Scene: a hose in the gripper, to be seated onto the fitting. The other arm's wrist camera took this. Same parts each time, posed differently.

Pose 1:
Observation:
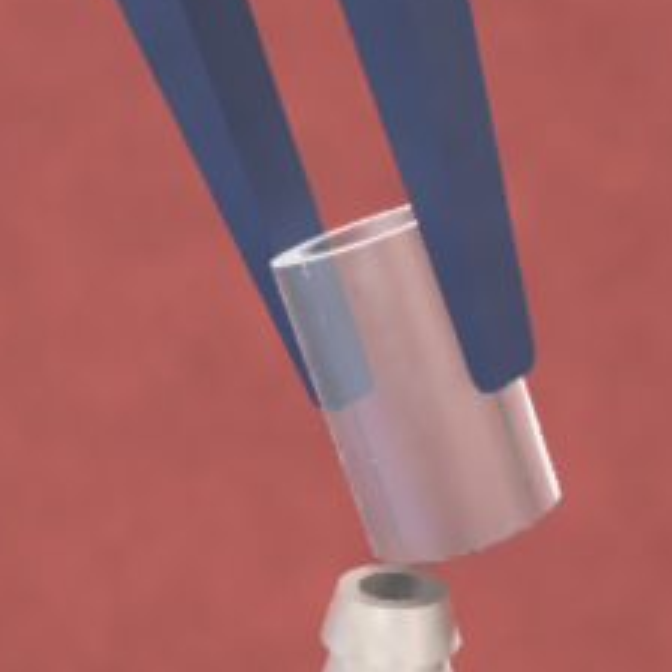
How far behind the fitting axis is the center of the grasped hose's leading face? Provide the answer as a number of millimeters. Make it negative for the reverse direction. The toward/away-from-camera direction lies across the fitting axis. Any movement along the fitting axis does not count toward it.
8

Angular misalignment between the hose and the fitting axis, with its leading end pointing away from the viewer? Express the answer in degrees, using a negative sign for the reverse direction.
-4

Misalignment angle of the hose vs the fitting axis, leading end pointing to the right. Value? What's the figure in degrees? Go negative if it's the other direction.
22

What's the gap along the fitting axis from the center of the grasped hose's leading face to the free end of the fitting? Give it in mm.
4 mm

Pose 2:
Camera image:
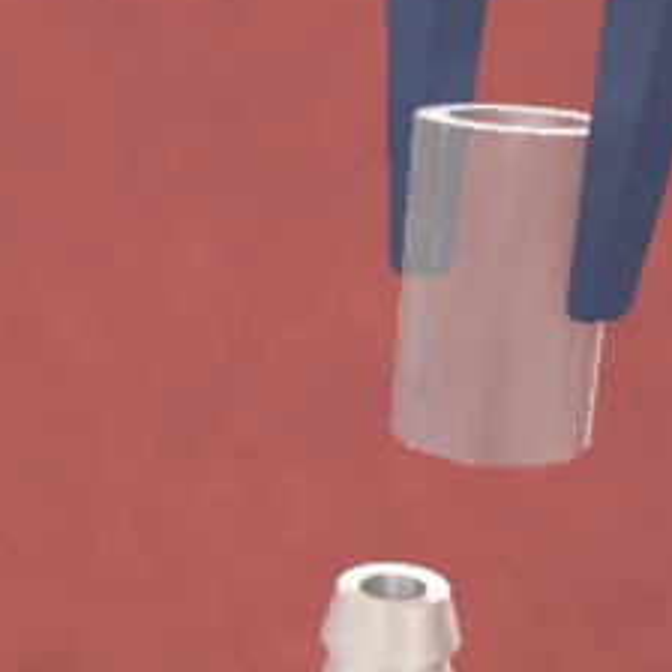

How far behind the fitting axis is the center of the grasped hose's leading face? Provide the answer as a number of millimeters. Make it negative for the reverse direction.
9

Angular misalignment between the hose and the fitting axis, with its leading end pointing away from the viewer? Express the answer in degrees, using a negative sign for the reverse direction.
-1

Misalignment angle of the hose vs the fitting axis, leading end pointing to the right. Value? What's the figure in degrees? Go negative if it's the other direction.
-1

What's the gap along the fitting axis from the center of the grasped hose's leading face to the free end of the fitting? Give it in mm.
12 mm

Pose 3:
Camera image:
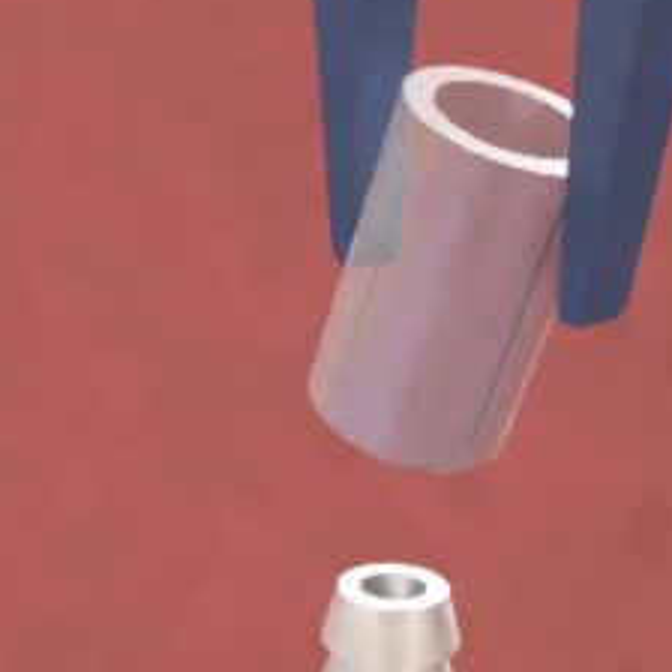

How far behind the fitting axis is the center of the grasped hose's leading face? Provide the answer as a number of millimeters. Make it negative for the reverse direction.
4

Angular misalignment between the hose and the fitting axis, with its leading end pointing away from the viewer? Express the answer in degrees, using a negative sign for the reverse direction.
14

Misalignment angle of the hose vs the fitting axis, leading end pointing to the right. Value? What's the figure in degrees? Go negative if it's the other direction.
-14

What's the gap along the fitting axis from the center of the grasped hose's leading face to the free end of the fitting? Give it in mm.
16 mm

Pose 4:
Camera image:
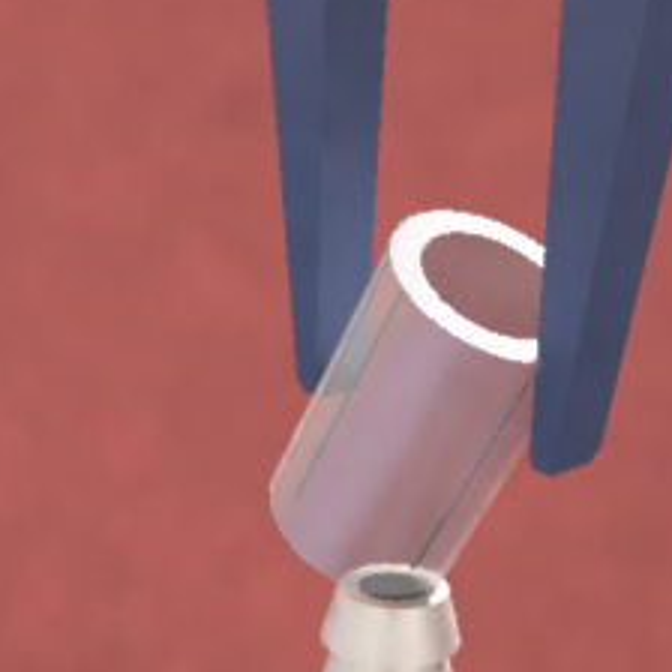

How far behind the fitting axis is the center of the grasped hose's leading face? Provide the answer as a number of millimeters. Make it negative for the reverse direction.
4

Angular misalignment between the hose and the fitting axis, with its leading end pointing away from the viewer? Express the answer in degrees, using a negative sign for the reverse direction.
22

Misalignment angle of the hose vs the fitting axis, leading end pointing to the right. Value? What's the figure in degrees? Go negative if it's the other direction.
-20

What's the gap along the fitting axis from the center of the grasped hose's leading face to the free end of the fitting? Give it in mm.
5 mm

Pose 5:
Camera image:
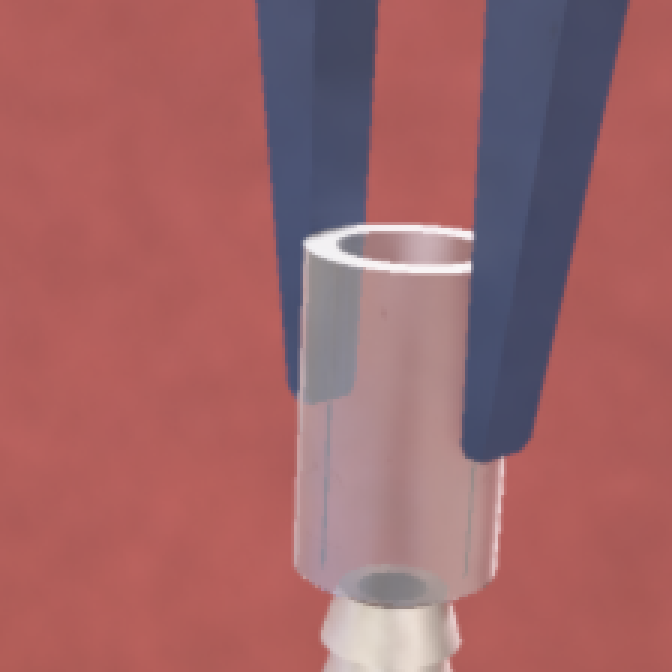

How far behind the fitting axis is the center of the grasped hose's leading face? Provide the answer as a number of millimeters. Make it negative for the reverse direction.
0

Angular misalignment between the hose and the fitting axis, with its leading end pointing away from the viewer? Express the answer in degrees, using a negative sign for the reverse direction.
0

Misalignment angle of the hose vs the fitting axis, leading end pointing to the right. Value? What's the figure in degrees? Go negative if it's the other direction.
0

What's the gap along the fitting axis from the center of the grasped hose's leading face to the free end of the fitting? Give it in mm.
2 mm

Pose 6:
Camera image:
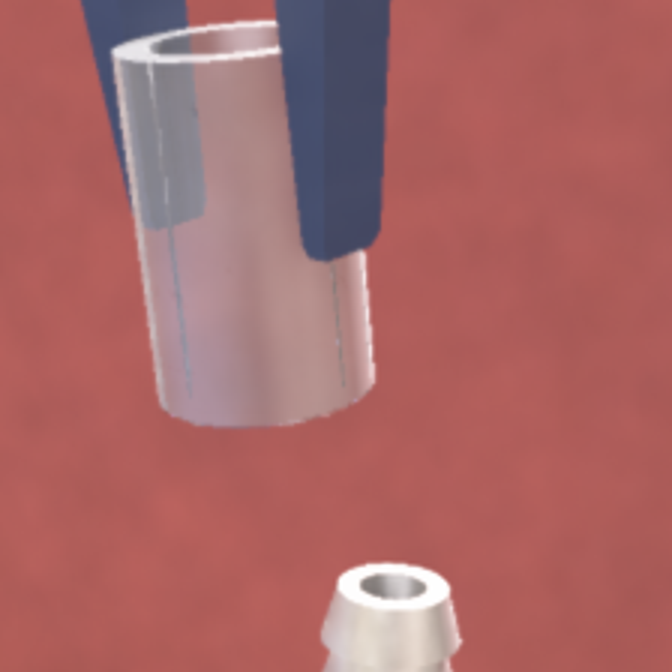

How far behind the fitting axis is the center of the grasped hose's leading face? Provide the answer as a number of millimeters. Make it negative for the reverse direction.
-3

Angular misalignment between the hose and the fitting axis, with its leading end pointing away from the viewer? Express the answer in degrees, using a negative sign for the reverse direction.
3

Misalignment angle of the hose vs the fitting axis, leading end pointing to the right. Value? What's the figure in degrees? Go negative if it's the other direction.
7

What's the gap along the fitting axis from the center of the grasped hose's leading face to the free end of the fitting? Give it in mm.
19 mm

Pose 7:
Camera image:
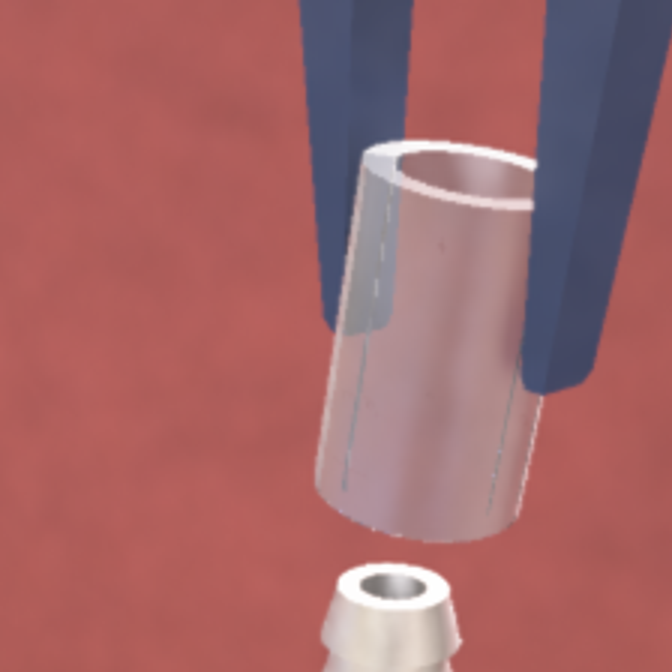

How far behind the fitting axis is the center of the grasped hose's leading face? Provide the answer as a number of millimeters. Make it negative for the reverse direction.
-1

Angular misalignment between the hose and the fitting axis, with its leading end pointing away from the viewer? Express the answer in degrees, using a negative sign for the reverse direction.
5

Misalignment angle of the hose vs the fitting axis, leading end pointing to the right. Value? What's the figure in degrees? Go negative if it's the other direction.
-6

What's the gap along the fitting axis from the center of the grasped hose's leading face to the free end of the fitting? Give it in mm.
10 mm

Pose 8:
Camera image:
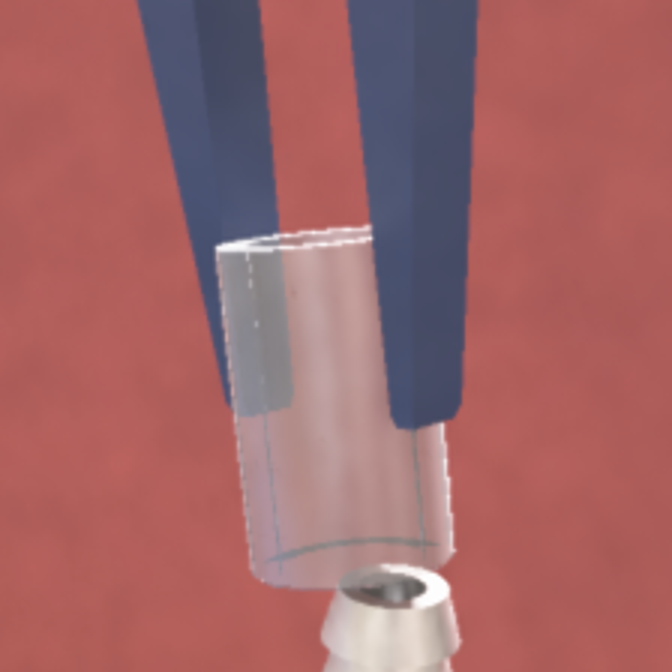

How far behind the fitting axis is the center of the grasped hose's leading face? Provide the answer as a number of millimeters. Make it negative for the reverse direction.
-1

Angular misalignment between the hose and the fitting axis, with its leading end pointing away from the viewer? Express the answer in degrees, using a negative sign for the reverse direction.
-8

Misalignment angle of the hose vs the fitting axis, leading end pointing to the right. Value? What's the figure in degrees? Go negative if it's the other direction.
8

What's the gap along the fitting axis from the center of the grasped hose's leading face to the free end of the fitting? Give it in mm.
2 mm
